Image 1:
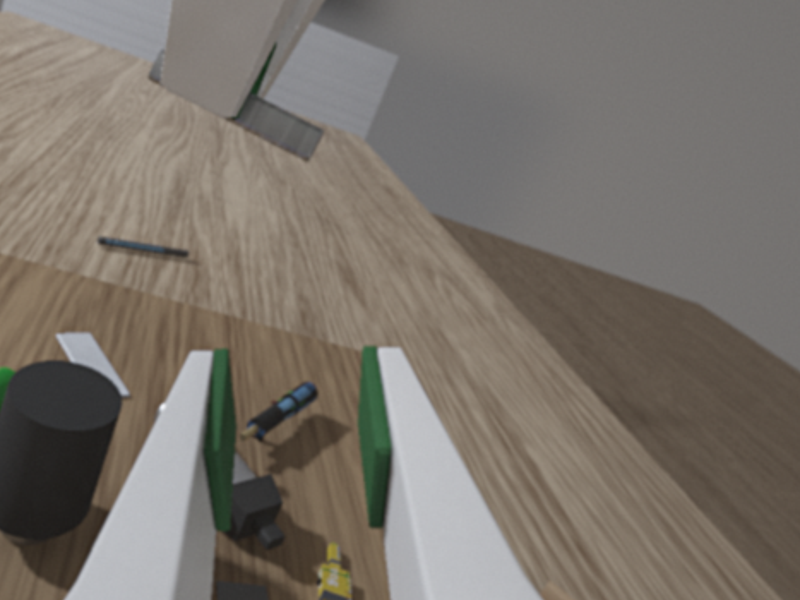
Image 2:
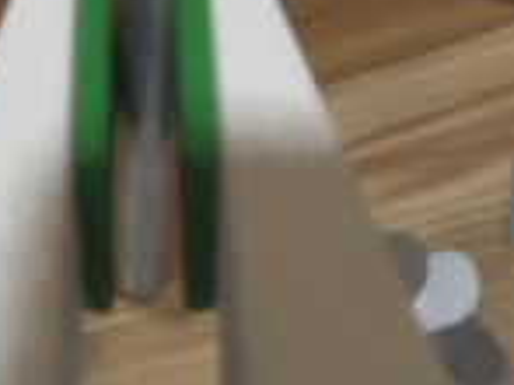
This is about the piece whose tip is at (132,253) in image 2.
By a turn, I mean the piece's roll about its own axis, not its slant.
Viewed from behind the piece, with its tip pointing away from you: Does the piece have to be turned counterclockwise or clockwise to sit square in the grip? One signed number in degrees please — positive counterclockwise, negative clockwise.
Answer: -15.4
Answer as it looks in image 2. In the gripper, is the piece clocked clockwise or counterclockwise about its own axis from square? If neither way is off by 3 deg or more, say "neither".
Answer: Counterclockwise
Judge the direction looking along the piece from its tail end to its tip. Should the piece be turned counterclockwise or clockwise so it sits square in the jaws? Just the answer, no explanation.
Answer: Clockwise
